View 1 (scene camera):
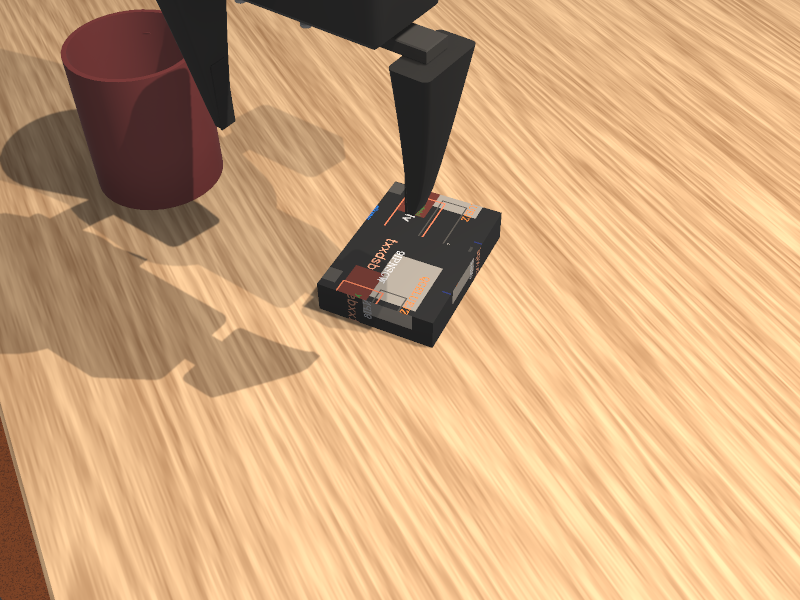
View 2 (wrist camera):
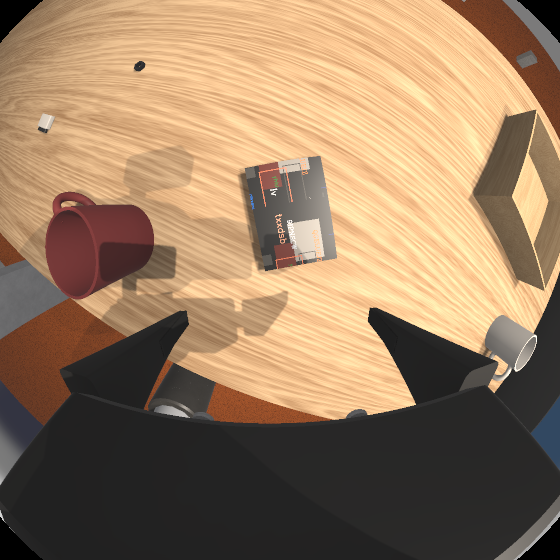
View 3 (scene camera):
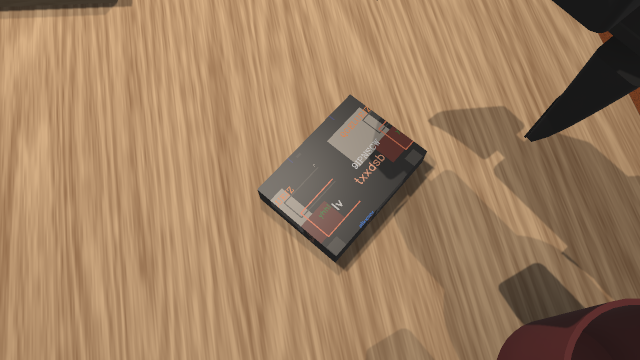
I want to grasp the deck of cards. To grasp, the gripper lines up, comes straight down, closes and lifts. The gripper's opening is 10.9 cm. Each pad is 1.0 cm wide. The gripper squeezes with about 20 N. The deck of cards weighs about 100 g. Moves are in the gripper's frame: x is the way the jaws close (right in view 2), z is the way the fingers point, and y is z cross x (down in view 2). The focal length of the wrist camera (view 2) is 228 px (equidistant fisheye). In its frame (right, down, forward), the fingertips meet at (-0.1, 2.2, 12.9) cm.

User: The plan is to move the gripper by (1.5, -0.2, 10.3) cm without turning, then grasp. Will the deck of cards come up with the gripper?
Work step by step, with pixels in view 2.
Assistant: Open fingertips: (237, 271) and (344, 269)
Their height above the table: 0.5 cm
Way in: clear.
The fingers overlap it by 1.4 cm from their tips.
They meet a corner or a slope.
That's too steep for friction to hold.
Answer: No

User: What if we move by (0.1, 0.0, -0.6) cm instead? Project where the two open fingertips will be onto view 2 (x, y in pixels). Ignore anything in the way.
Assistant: (186, 322) and (374, 318)

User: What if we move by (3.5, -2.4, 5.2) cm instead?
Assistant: (251, 258) and (386, 258)

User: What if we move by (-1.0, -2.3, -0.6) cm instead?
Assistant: (163, 283) and (360, 280)

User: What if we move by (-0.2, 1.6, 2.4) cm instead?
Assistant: (199, 322) and (350, 320)

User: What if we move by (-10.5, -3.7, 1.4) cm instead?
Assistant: (77, 260) and (194, 251)

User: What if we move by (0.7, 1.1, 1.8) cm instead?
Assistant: (209, 320) and (366, 317)

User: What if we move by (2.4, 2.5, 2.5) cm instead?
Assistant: (236, 333) and (380, 328)

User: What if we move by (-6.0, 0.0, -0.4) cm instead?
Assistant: (110, 315) and (268, 320)
